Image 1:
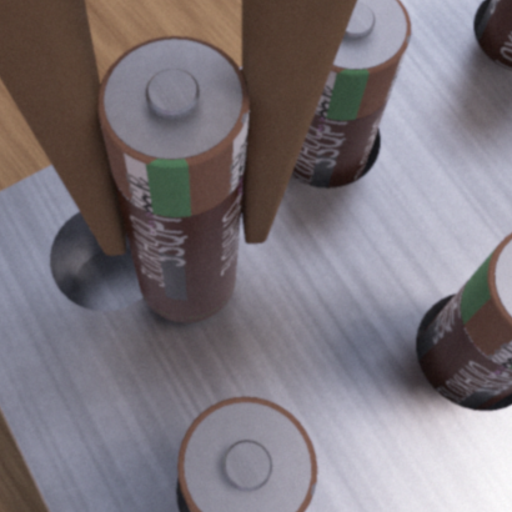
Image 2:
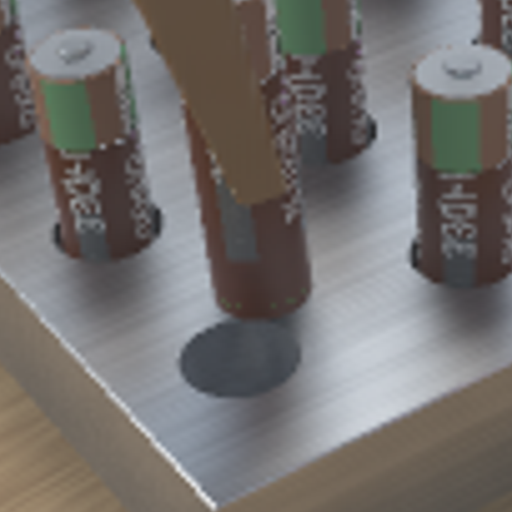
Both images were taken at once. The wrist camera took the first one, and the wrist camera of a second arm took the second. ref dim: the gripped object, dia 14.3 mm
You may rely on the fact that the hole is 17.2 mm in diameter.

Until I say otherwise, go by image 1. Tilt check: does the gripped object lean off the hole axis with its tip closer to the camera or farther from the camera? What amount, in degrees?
1.0° closer
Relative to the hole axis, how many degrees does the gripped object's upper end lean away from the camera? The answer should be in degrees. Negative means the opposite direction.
1.0
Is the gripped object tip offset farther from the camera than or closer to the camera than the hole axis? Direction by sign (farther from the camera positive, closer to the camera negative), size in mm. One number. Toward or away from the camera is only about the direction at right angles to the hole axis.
-6.6
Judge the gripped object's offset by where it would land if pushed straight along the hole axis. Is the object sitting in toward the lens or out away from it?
in
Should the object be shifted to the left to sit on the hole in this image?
Yes
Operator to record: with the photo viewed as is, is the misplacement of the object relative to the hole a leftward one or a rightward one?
Rightward
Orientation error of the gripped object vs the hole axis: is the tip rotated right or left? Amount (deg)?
0.6° left
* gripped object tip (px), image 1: (187, 276)
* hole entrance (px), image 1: (106, 256)
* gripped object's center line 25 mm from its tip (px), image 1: (181, 206)
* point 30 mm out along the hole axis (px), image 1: (76, 170)
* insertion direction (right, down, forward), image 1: [0.06, 0.38, 0.92]
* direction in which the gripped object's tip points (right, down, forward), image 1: [0.05, 0.40, 0.92]
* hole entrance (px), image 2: (239, 357)
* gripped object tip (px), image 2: (263, 291)
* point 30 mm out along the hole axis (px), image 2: (215, 181)
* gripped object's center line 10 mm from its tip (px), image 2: (255, 235)
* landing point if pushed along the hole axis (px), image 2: (264, 301)
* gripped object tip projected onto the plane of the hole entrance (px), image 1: (187, 280)
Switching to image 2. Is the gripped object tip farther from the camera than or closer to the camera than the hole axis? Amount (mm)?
12.0 mm farther
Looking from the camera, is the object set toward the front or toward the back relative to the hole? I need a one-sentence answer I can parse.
It is set toward the back.
